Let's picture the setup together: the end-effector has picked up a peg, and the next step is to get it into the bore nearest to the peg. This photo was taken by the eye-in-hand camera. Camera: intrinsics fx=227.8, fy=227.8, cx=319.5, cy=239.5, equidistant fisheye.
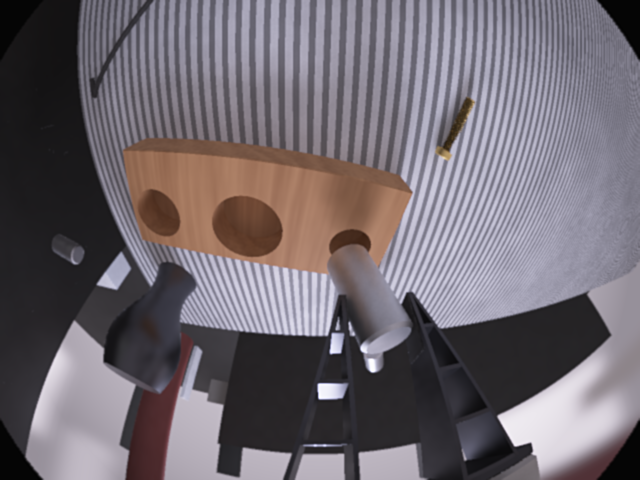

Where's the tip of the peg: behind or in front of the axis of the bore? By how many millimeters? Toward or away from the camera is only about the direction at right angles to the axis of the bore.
1 mm behind

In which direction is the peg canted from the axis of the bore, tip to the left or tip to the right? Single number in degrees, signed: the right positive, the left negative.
-15

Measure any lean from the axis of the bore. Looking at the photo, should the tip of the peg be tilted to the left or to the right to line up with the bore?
To the right.

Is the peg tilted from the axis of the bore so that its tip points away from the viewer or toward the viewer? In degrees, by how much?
3 deg toward

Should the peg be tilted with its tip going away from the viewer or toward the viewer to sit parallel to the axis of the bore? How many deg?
3 deg away

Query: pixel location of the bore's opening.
(350, 246)

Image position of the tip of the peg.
(346, 259)

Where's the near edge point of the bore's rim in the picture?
(347, 229)

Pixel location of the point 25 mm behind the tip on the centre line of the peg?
(361, 288)

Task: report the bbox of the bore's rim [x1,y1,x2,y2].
[329, 229, 371, 262]

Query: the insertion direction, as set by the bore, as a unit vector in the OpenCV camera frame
[0.00, -0.61, 0.79]

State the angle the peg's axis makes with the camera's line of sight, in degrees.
48

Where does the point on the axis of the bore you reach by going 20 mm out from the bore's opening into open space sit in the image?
(353, 267)

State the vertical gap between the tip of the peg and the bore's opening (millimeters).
12

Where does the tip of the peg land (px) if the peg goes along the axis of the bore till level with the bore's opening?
(345, 248)

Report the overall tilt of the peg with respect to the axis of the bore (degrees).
15
